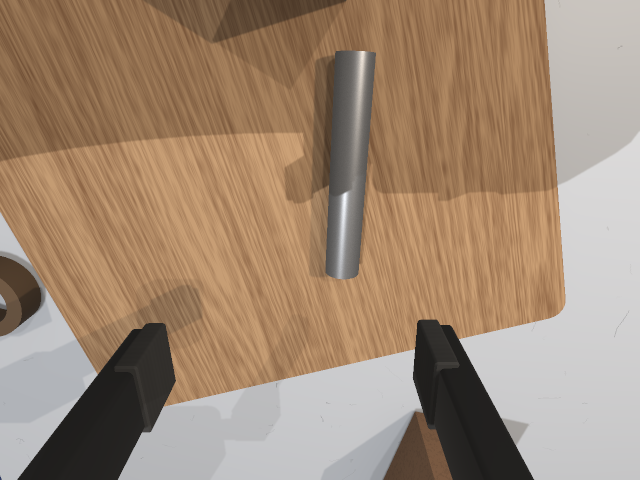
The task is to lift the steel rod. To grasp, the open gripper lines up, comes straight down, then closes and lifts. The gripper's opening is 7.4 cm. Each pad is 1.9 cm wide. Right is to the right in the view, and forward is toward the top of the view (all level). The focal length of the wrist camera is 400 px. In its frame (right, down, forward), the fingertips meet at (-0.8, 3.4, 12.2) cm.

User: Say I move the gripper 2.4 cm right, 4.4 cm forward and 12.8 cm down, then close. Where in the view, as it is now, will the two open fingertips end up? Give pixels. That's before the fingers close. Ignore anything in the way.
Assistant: (283, 144) and (415, 142)

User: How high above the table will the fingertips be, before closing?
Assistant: 1.0 cm

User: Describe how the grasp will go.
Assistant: It's held firmly, and lifts cleanly.

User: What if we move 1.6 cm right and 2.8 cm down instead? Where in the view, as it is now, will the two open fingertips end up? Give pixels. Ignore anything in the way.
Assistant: (241, 305) and (441, 302)

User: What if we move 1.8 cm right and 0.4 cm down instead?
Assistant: (231, 344) and (468, 341)
